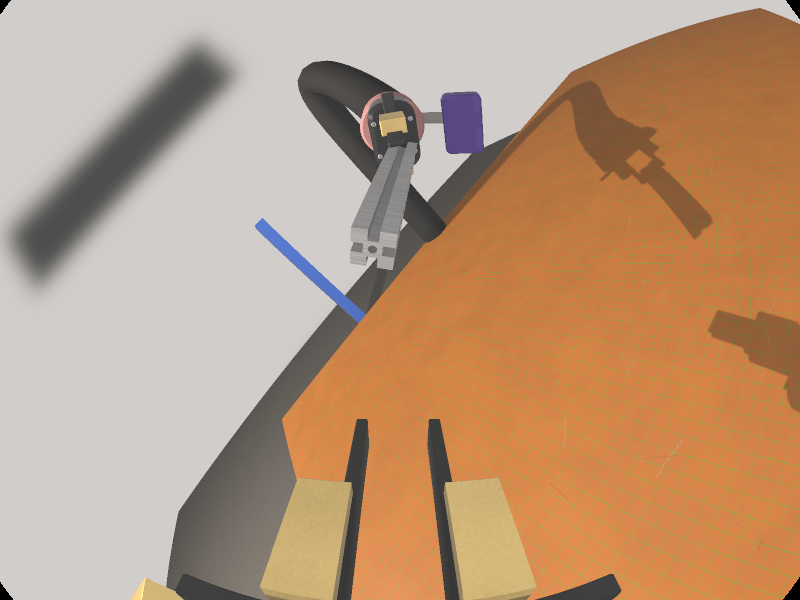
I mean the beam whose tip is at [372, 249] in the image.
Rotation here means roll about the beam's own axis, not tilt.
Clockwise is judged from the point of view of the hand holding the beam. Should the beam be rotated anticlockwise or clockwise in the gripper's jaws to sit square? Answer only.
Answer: clockwise
